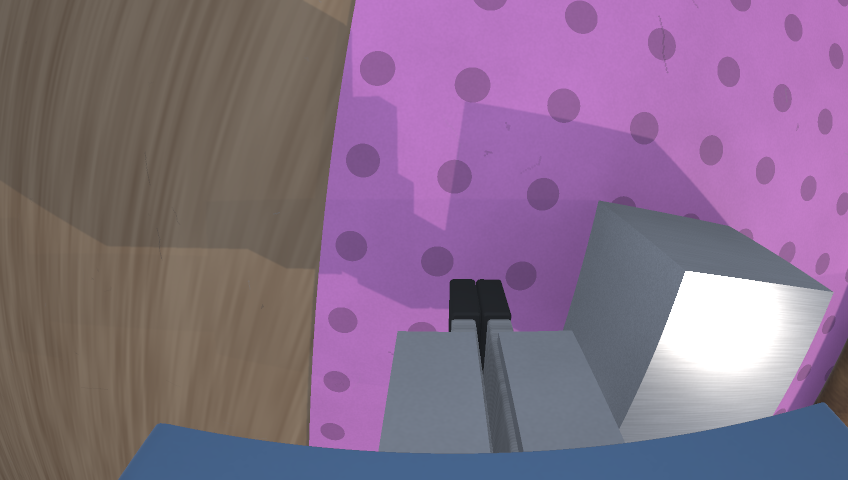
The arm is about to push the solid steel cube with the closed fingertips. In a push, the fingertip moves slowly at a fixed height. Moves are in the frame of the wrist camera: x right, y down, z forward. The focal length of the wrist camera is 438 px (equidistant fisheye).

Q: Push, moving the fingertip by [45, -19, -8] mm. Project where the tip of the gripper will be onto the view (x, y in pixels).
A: [643, 245]

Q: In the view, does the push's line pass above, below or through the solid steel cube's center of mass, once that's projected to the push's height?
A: Above it

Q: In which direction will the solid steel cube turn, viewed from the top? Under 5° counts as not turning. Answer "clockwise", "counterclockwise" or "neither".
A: clockwise
